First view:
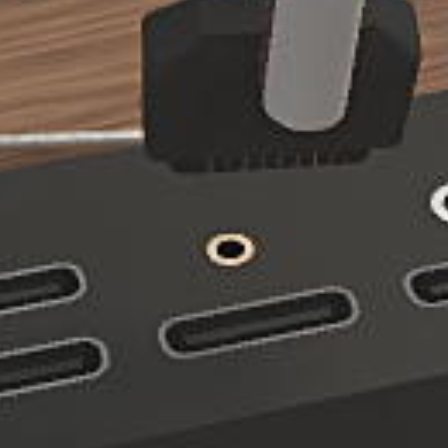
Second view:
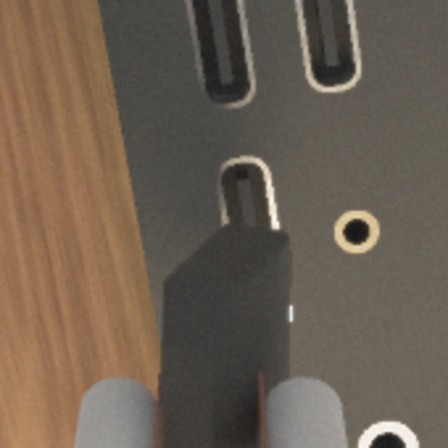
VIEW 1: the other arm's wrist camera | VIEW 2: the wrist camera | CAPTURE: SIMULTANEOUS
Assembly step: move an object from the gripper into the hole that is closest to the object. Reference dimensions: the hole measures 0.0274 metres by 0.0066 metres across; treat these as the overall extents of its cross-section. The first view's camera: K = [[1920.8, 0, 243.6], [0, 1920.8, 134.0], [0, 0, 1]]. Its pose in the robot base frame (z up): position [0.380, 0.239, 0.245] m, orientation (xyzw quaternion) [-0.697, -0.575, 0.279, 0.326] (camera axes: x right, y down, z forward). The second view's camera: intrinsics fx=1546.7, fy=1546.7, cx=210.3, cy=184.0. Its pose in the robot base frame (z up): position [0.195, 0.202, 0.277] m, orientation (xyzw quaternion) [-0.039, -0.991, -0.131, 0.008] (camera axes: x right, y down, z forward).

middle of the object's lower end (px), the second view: (268, 329)
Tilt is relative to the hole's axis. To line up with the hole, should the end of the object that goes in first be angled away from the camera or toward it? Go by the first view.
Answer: toward
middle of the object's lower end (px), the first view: (268, 150)
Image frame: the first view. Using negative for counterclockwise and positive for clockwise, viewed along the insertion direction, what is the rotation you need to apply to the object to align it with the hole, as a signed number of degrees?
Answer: -9°
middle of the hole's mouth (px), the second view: (254, 248)
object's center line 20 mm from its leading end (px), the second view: (221, 387)
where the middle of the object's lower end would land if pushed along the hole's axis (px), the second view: (255, 257)
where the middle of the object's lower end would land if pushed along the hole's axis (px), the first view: (269, 319)
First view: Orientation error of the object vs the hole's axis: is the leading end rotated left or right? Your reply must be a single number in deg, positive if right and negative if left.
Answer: -4
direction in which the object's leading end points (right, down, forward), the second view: [0.32, -0.27, 0.91]
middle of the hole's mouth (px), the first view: (259, 322)
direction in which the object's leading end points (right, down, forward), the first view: [-0.05, 0.51, 0.86]
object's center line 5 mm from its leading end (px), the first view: (270, 130)
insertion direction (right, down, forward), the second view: [-0.03, -0.26, 0.97]
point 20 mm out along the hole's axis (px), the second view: (261, 290)
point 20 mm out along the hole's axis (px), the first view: (258, 217)
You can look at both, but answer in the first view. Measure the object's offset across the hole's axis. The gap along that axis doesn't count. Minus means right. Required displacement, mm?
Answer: 1 mm
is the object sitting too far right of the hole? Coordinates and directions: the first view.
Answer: yes
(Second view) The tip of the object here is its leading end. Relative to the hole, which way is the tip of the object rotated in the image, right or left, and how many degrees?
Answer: Right, 20 degrees
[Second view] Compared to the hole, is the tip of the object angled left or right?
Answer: Right.
